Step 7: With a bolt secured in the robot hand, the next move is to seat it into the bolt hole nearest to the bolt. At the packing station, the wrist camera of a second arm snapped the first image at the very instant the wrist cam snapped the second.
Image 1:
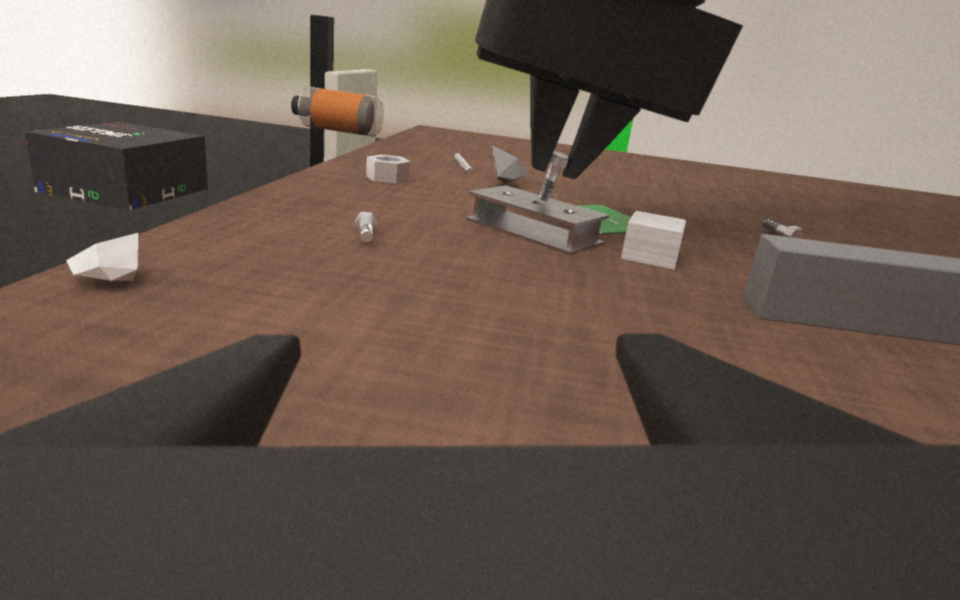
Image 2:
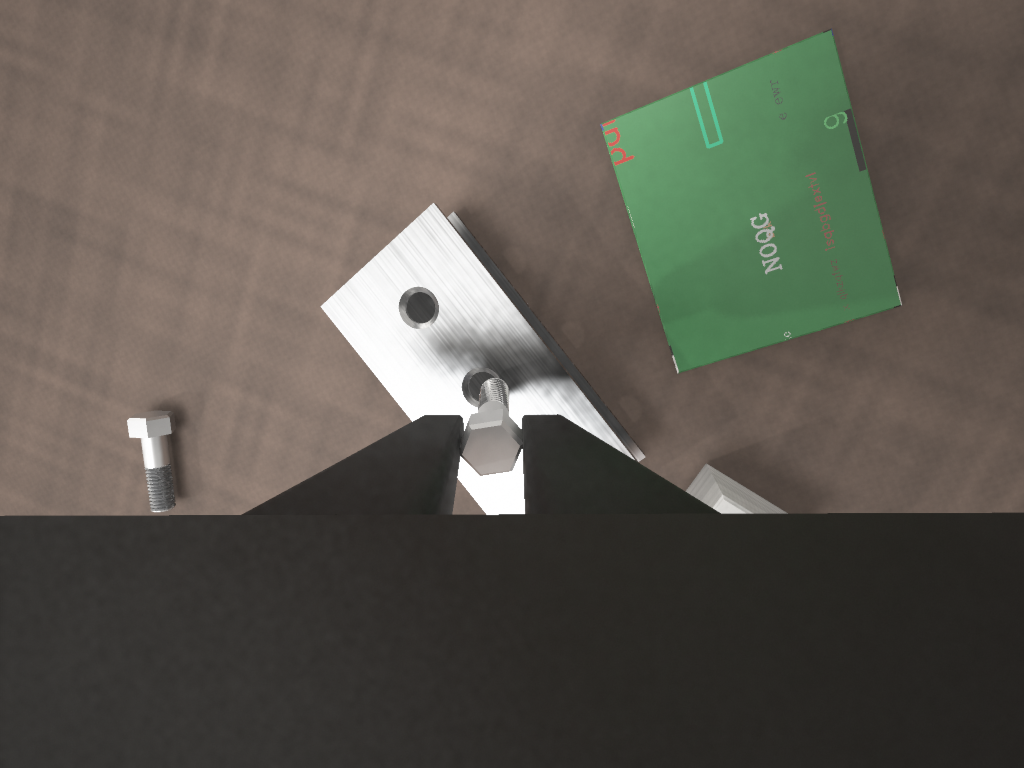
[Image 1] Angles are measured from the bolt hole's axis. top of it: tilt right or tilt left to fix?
left
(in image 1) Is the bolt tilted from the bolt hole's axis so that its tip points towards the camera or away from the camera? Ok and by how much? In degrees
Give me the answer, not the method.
7 degrees away
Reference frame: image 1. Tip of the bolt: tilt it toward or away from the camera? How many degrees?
Toward, 7°
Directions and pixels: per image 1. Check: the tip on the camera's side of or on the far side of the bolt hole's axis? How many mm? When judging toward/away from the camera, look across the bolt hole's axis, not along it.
0.8 mm to the far side
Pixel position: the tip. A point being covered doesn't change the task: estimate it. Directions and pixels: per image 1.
x=543, y=199
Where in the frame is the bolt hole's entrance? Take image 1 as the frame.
x=537, y=202
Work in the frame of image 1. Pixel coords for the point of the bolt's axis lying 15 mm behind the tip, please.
x=553, y=174
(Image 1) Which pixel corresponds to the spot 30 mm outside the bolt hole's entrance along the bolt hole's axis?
x=545, y=146
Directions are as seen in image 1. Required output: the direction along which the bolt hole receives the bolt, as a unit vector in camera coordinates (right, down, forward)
[-0.10, 0.92, 0.38]
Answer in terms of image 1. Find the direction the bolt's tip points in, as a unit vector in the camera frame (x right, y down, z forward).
[-0.30, 0.82, 0.50]
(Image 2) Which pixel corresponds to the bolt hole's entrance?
x=482, y=388
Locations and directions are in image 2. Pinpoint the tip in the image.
x=494, y=390
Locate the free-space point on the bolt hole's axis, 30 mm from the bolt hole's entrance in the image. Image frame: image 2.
x=439, y=424
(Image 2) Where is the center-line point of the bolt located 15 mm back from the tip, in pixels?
x=492, y=421
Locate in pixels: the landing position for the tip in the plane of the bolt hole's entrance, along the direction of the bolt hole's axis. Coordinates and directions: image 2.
x=496, y=389
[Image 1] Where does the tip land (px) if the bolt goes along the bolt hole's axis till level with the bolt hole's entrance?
x=542, y=202
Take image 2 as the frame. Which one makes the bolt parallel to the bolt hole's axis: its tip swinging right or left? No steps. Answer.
right
